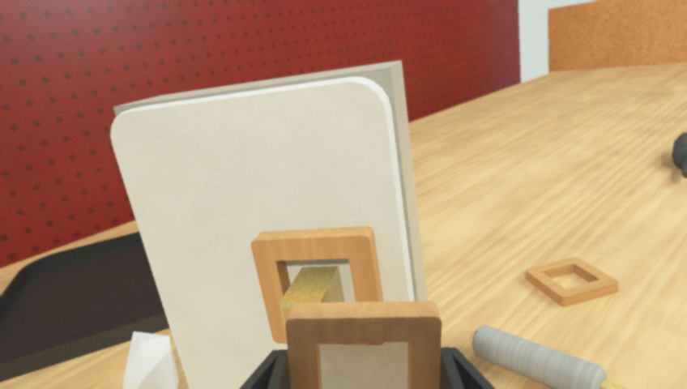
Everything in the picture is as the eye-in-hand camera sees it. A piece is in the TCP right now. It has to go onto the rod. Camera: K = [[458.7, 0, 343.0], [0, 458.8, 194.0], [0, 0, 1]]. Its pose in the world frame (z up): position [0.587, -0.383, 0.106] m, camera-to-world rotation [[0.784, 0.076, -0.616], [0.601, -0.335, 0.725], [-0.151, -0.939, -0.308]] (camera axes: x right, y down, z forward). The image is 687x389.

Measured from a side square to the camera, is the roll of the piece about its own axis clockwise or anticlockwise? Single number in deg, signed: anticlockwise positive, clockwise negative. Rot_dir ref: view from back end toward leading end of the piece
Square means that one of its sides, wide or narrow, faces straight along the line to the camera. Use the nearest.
0
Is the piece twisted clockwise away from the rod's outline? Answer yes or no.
Yes
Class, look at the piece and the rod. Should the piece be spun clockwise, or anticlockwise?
anticlockwise
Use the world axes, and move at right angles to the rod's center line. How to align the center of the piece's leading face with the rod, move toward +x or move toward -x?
-x
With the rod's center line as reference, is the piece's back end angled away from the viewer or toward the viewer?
Toward
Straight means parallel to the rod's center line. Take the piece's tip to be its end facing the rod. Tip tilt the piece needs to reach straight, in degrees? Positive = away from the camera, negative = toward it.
-4°
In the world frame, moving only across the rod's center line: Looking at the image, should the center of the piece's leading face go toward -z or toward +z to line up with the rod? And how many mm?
+z, 8 mm
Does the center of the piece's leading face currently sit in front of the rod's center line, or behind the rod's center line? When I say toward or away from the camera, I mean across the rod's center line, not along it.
Behind
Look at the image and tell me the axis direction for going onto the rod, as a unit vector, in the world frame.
[-0.41, 0.91, 0.00]
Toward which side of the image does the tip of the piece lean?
Left
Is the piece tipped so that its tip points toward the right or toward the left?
Its tip points toward the left.
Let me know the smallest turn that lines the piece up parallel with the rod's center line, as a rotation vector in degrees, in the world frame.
[-1, 0, -12]
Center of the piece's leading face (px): (364, 362)
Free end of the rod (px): (302, 323)
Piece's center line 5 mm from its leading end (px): (364, 377)
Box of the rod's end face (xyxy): [281, 307, 322, 338]
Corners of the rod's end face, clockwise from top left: (281, 307), (316, 307), (322, 338), (288, 338)
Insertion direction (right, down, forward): [0.22, -0.34, 0.91]
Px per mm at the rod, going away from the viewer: 3.3
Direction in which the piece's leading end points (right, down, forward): [0.02, -0.33, 0.94]
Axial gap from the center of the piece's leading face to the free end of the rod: 4 mm
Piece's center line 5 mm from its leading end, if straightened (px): (360, 377)
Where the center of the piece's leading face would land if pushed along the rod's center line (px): (366, 352)
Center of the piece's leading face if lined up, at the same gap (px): (297, 331)
